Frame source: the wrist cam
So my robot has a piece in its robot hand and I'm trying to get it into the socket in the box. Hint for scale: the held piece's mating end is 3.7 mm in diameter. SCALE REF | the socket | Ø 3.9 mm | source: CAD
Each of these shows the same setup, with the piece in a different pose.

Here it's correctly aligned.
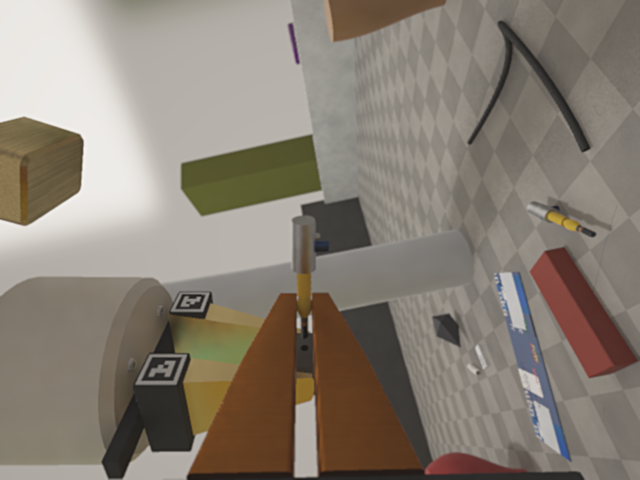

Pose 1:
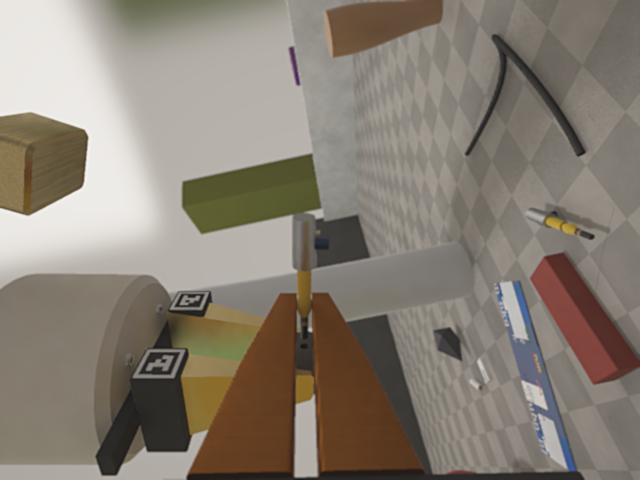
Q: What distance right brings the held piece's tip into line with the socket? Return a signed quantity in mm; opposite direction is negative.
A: 0.0
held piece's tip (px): [304, 336]

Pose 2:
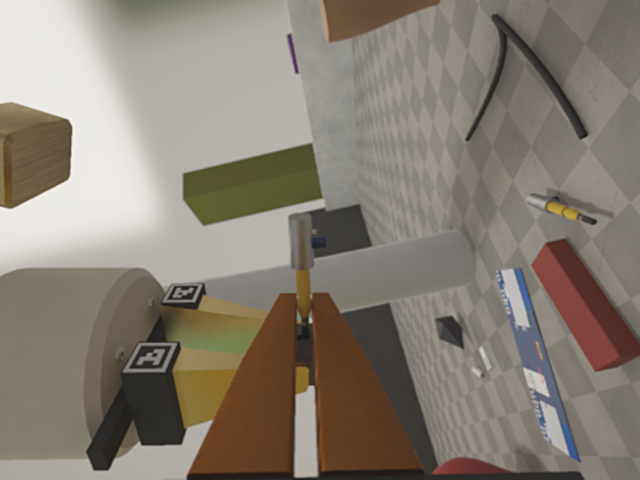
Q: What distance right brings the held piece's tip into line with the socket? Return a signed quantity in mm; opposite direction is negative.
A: -3.0
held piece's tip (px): [305, 336]

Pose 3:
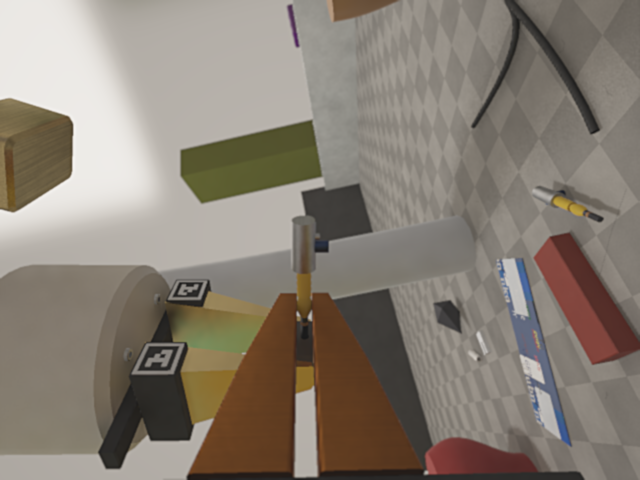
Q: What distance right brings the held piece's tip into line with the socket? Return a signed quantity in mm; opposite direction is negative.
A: 0.1
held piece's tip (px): [304, 336]

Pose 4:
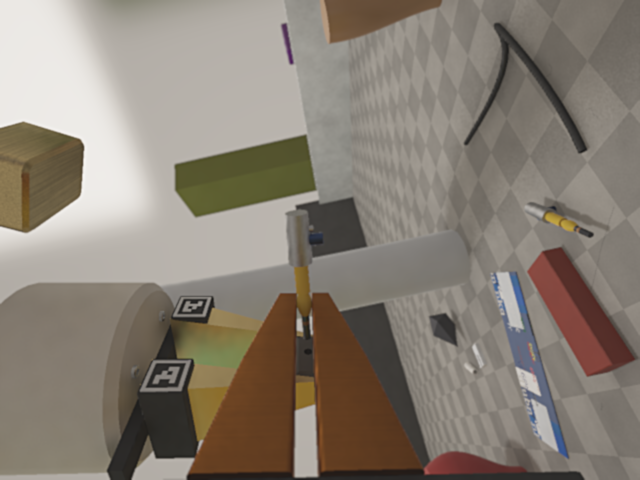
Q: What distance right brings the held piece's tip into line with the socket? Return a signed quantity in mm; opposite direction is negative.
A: 0.4
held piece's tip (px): [307, 337]
